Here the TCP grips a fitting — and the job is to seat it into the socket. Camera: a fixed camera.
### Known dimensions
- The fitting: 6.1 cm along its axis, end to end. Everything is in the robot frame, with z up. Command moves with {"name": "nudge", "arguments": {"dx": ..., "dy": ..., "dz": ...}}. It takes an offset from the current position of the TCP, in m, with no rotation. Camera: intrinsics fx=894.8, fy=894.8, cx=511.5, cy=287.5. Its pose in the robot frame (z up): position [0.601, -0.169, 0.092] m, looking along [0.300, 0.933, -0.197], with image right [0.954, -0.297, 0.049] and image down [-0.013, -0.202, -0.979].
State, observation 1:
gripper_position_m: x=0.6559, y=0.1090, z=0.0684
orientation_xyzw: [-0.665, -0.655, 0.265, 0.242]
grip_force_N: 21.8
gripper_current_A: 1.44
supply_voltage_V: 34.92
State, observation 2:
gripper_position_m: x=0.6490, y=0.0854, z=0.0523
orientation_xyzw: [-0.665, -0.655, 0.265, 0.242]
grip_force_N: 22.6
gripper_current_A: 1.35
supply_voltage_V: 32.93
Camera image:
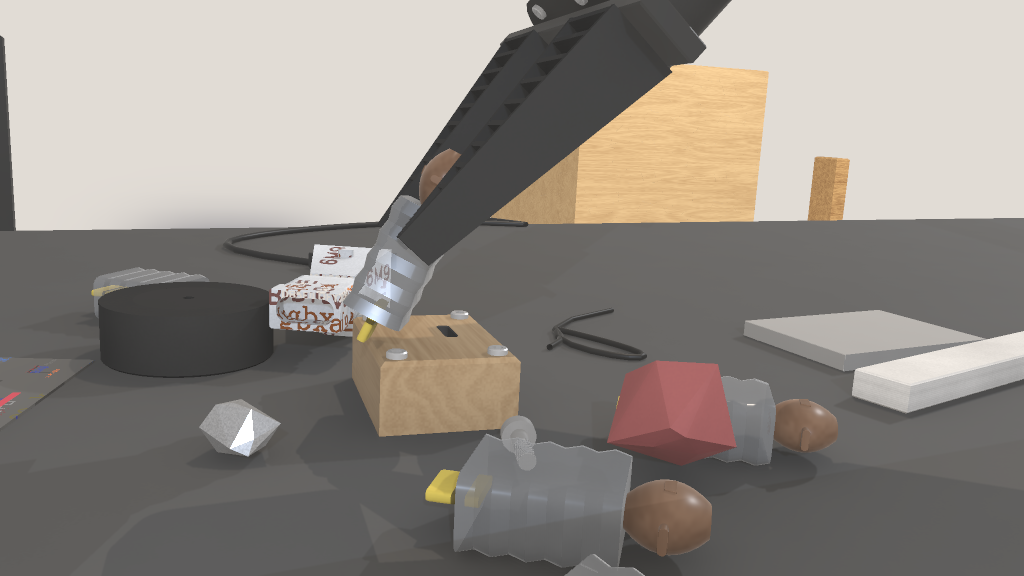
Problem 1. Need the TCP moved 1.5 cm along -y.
{"name": "nudge", "arguments": {"dx": 0.0000, "dy": -0.0150, "dz": 0.0000}}
